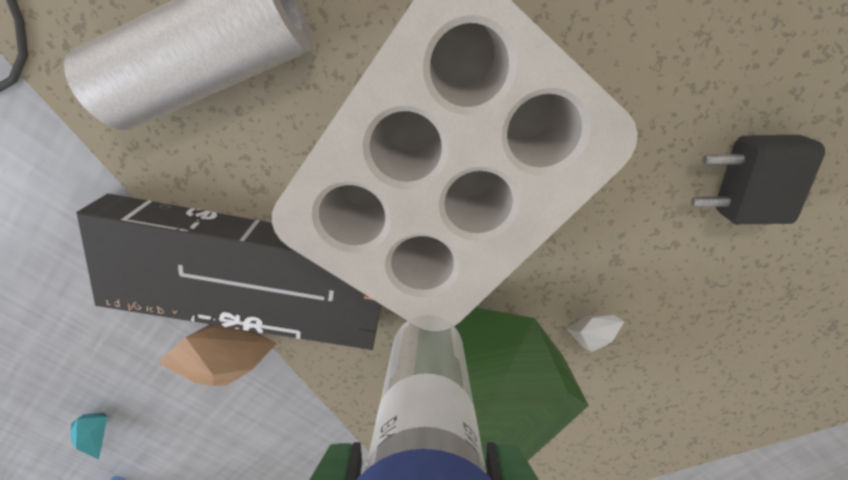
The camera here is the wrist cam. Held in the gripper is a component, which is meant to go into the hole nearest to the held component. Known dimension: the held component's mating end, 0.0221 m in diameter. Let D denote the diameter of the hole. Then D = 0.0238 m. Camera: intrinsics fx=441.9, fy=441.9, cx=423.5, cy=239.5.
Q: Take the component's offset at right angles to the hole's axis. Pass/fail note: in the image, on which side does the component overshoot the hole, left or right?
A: Right
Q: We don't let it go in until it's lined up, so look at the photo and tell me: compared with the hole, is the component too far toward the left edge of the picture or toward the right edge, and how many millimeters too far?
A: Toward the right edge, 2.5 mm
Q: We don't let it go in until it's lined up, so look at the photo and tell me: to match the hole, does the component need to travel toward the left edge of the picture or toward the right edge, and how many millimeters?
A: Toward the left edge, 2.5 mm
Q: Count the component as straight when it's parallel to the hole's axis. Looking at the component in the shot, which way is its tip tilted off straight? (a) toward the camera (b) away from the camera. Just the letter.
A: b
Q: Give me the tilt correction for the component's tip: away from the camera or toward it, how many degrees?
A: Toward the camera, 19°
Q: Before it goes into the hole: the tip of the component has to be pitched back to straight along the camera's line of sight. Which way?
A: Toward the lens
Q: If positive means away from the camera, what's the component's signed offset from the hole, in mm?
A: +10.1 mm
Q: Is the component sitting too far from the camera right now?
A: Yes
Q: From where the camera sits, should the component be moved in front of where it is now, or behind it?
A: in front
